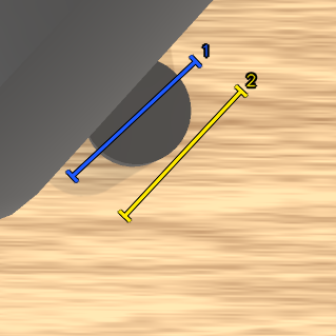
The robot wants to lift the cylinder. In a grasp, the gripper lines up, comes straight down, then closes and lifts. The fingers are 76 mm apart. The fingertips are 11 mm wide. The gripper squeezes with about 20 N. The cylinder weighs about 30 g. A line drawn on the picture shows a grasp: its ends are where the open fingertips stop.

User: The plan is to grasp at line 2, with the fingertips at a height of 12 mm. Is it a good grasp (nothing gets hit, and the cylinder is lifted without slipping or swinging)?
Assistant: No
